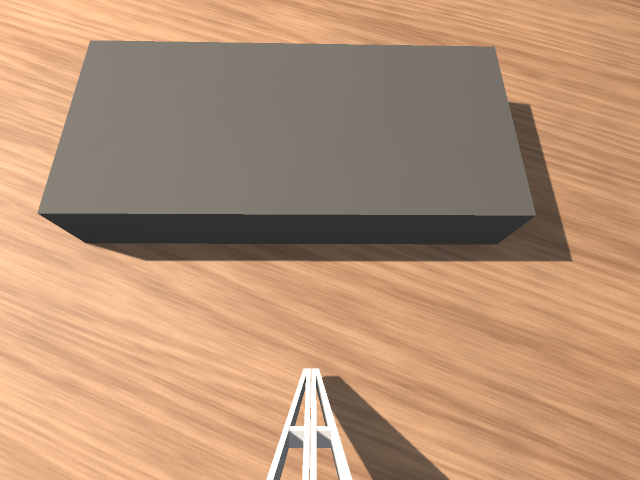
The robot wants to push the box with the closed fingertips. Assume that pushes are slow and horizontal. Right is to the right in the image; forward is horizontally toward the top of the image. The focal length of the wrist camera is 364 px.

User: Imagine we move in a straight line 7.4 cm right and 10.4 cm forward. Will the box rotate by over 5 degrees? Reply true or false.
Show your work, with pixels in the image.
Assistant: The push goes from (311, 374) to (470, 139).
In the image, it goes mostly up.
The center of mass is at (294, 142). Projected to the push's height, it's at (295, 154).
The push's line passes right of the center of mass.
Pushing up, right of the center of mass, turns it counterclockwise.
Answer: true

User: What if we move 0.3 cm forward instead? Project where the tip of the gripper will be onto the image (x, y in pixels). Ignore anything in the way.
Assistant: (311, 366)

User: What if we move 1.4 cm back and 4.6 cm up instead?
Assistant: (310, 432)

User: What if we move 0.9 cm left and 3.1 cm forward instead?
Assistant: (289, 291)

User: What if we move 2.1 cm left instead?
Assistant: (253, 374)
